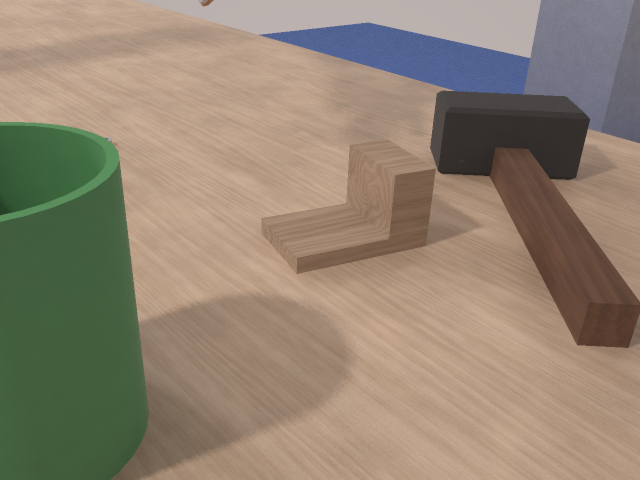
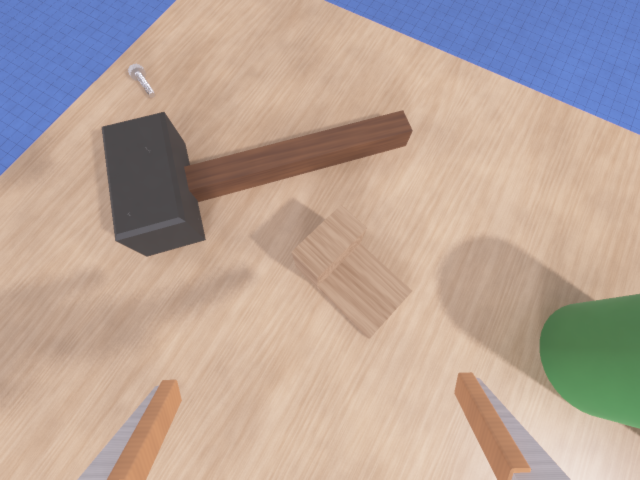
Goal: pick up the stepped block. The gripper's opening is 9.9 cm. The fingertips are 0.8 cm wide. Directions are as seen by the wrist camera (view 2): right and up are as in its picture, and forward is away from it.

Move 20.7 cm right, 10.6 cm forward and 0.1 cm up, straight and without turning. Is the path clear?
No
